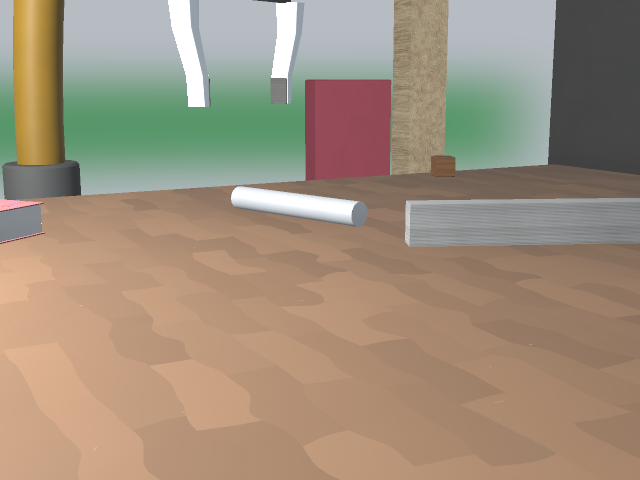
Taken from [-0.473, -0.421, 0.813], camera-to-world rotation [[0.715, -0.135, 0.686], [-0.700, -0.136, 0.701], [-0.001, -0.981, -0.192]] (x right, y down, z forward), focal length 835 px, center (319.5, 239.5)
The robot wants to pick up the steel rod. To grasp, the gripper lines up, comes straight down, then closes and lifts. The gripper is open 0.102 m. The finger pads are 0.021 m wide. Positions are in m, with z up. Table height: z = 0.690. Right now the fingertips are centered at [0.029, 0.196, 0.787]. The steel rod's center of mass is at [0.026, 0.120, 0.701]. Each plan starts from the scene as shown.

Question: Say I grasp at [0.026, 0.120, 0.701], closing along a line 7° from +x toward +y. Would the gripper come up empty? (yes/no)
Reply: no

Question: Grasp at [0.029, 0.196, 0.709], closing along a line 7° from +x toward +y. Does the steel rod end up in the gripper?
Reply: No

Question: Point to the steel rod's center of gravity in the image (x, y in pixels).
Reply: [295, 205]

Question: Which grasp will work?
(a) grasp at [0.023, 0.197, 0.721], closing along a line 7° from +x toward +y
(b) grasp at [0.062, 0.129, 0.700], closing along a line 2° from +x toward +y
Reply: (b)

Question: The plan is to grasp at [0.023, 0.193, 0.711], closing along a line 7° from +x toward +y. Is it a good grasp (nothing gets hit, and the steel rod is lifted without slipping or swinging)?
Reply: No.

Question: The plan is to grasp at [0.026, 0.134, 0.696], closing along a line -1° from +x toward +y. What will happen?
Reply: It's held firmly, and lifts cleanly.

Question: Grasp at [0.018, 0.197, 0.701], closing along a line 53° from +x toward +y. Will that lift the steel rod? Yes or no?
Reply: No

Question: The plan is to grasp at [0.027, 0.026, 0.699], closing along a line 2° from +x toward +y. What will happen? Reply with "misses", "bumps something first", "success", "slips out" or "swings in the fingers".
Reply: misses

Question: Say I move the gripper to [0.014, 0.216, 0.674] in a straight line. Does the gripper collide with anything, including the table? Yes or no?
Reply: Yes
